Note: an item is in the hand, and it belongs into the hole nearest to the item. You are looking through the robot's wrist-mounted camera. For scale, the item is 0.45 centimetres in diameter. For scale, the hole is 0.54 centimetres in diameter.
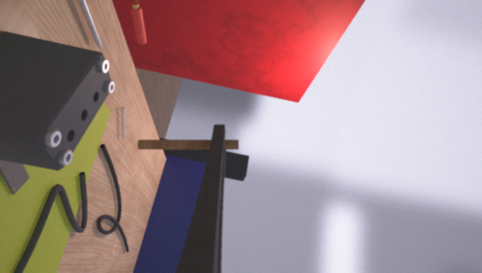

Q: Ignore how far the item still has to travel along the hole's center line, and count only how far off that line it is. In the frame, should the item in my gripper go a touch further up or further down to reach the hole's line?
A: down
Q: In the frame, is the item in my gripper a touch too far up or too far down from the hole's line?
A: up
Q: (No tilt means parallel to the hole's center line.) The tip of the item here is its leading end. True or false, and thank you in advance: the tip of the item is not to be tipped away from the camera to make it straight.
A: True
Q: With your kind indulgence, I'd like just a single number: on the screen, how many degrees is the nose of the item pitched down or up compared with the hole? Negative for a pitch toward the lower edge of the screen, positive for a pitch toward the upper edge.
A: -11°
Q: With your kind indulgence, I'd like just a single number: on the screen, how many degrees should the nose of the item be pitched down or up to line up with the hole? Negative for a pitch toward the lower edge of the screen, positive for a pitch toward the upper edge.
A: +11°
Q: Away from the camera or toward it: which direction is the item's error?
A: Away from the camera.
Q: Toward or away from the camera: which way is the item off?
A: Away from the camera
